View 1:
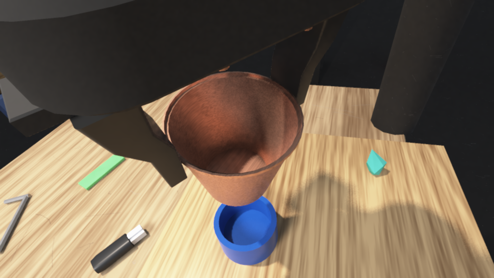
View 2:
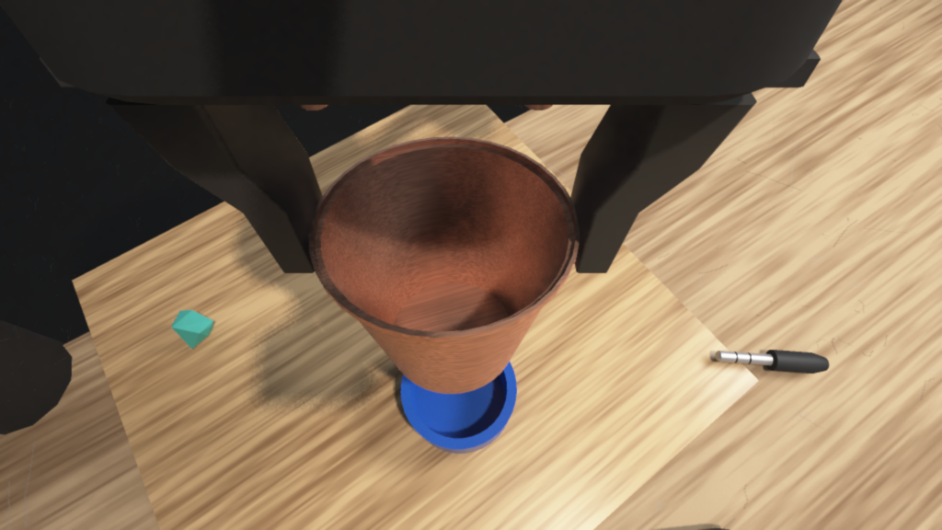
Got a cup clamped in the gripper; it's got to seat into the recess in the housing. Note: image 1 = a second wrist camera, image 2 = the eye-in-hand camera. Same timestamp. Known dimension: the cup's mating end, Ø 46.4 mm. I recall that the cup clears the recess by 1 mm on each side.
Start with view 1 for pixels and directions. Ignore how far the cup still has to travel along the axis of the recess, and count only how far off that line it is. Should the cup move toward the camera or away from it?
away
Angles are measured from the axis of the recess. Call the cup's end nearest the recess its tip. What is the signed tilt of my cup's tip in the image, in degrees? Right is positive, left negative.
-5°
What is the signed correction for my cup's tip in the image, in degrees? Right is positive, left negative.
5°
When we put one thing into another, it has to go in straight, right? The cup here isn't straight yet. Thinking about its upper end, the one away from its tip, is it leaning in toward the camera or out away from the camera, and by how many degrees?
In toward the camera, 11 degrees.
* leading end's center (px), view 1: (237, 174)
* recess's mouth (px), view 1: (244, 218)
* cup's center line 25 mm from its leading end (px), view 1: (235, 154)
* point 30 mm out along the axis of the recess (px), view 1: (240, 200)
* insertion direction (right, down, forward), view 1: [0.12, 0.73, 0.67]
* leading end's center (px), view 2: (452, 333)
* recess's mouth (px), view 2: (458, 387)
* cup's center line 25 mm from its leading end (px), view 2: (450, 295)
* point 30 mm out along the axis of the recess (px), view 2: (456, 373)
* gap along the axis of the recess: 70.0 mm
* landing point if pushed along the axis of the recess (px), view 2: (459, 375)
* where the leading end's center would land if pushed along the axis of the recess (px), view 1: (248, 223)
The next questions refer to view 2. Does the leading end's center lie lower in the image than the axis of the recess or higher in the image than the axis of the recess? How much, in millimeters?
higher, 5.9 mm
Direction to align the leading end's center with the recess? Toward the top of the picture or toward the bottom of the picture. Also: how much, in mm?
down, 5.9 mm
